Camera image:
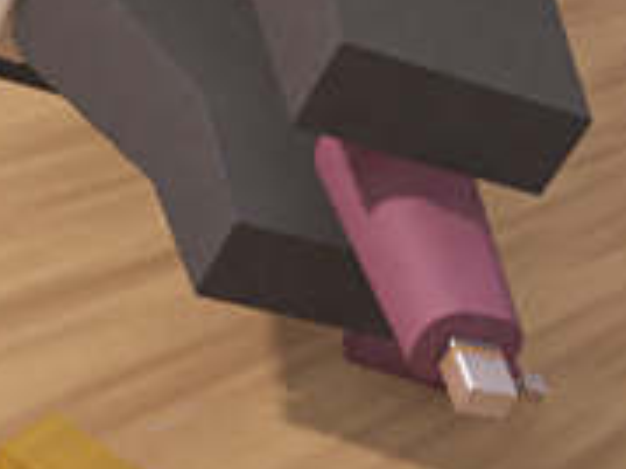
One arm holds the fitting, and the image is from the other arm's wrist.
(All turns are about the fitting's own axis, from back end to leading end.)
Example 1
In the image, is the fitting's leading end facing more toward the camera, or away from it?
toward
